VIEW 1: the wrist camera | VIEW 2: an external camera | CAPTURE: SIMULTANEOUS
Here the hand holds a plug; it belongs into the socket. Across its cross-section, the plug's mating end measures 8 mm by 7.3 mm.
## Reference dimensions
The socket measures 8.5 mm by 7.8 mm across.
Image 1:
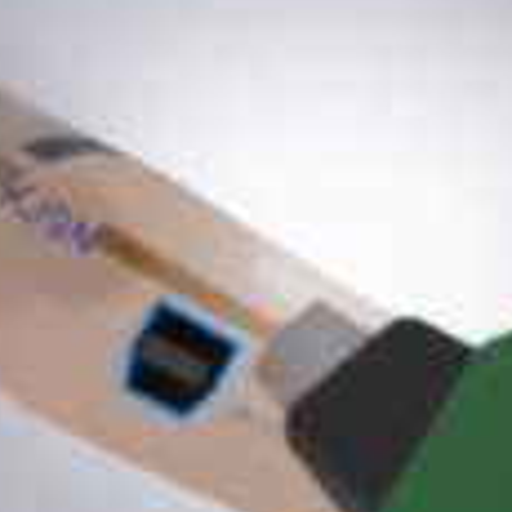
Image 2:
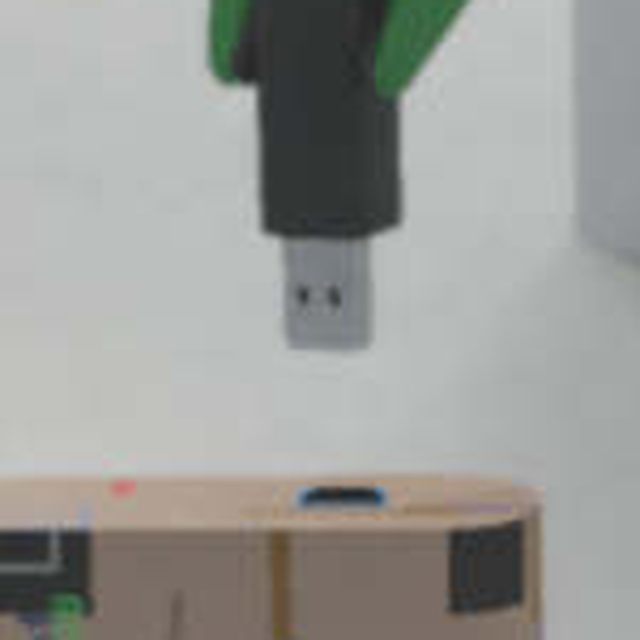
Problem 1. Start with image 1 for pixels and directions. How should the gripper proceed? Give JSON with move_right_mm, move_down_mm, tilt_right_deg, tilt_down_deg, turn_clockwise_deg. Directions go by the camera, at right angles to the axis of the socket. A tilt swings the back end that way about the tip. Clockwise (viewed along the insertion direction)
{"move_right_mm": -3.5, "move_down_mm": 4.5, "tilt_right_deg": 1, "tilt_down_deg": -2, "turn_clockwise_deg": -23}

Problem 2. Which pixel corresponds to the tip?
[306, 366]

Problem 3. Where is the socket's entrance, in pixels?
[177, 363]

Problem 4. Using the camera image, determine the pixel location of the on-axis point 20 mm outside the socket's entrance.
[280, 441]

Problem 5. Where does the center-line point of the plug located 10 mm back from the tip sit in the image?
[371, 412]

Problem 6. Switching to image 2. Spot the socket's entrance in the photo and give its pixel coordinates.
[342, 496]

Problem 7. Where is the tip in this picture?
[335, 345]

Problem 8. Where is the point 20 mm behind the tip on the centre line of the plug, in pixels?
[329, 154]

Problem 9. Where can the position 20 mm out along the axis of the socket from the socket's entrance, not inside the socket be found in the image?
[338, 311]

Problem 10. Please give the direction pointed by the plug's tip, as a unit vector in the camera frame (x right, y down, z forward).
[0.04, 0.99, 0.10]

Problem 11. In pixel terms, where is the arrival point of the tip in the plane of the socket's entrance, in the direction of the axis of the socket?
[338, 510]

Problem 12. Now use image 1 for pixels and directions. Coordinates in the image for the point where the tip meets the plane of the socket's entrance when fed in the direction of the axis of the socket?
[212, 307]
